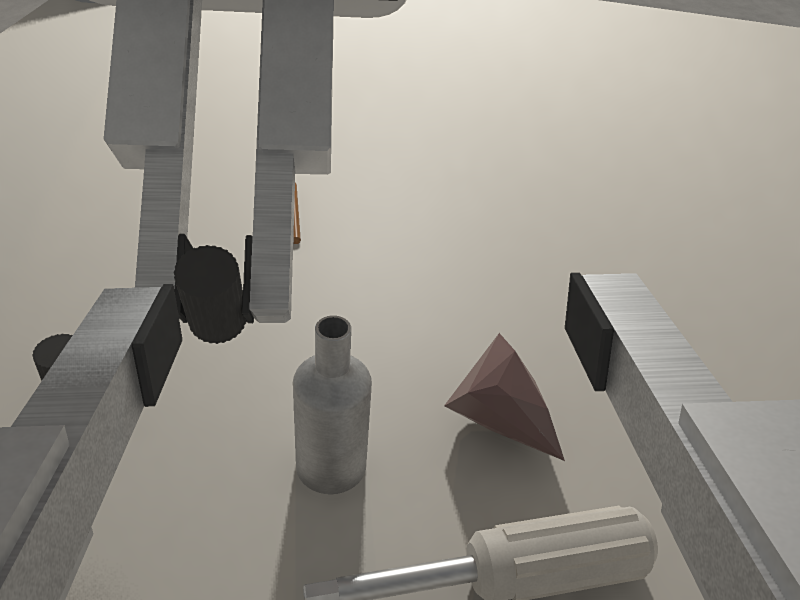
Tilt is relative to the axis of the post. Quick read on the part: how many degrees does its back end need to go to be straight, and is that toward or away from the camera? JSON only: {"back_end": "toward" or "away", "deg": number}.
{"back_end": "away", "deg": 15}
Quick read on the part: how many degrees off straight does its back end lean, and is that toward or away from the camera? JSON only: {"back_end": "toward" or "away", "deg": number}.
{"back_end": "toward", "deg": 15}
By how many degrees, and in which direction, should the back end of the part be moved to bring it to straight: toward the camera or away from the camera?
15°, away from the camera
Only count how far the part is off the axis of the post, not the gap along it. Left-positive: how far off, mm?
33.6 mm
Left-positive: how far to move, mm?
-33.6 mm
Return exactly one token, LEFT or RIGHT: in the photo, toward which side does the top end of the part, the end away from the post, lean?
LEFT
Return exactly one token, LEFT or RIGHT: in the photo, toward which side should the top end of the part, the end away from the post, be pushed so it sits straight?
RIGHT
